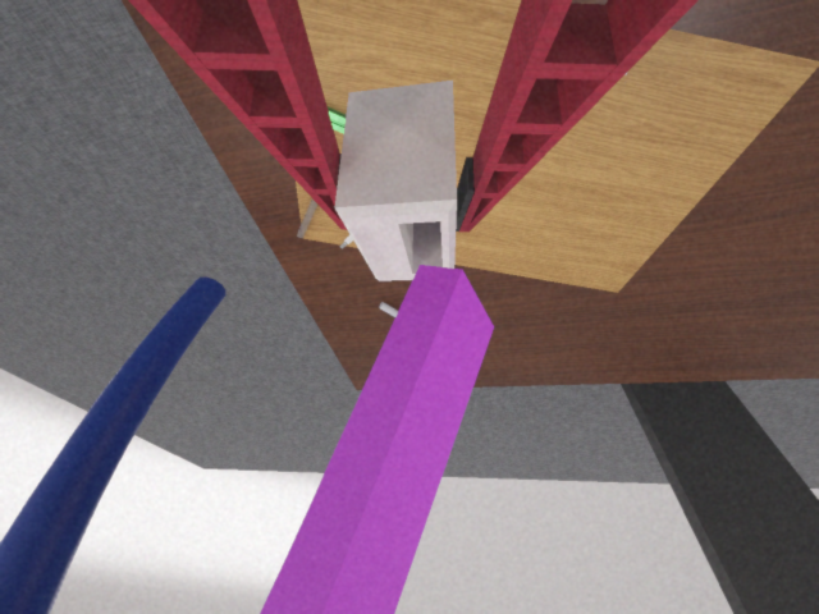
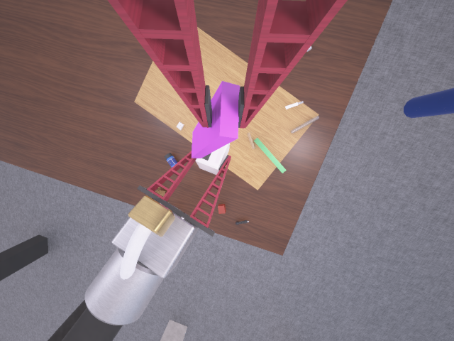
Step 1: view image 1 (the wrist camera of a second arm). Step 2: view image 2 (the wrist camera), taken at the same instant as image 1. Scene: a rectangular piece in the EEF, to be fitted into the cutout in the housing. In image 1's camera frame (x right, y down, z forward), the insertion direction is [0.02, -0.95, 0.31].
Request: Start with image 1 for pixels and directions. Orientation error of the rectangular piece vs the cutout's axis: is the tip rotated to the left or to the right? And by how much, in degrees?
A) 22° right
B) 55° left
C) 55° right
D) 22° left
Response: A

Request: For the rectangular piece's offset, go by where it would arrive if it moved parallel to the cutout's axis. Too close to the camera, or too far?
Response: Too close.

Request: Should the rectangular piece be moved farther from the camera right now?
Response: Yes

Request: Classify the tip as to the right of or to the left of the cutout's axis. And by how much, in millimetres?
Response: right, 12 mm

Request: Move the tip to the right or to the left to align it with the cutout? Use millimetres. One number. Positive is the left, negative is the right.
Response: +12

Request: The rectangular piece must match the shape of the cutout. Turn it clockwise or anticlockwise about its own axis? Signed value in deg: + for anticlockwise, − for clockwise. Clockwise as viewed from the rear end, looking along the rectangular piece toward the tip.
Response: -21

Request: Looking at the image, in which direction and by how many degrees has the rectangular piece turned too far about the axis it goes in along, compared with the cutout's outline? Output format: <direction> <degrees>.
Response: counterclockwise 21
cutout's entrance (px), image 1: [424, 251]
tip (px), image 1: [461, 299]
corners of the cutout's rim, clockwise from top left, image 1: [398, 223], [440, 221], [443, 272], [412, 273]
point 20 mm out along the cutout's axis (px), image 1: [423, 305]
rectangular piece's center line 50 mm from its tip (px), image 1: [392, 474]
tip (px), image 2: [196, 145]
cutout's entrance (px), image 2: [208, 148]
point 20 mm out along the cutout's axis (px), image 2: [207, 143]
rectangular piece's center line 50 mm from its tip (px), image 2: [204, 136]
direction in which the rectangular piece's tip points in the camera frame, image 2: [-0.35, 0.04, 0.94]
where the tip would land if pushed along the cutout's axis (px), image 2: [198, 150]
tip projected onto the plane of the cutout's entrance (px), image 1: [459, 237]

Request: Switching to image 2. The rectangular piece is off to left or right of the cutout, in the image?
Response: Left

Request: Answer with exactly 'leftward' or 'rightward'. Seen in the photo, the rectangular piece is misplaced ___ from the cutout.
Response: leftward
